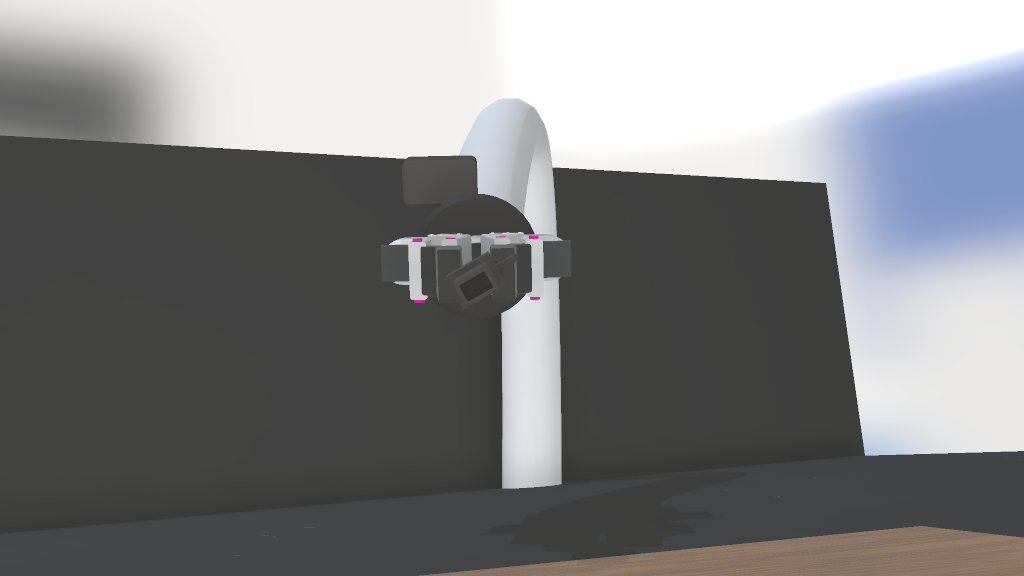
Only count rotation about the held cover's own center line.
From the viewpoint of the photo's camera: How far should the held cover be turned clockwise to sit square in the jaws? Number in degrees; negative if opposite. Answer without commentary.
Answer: 28

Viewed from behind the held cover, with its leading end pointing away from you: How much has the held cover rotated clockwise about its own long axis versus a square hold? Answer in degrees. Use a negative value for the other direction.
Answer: 28

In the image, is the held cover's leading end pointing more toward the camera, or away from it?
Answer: toward
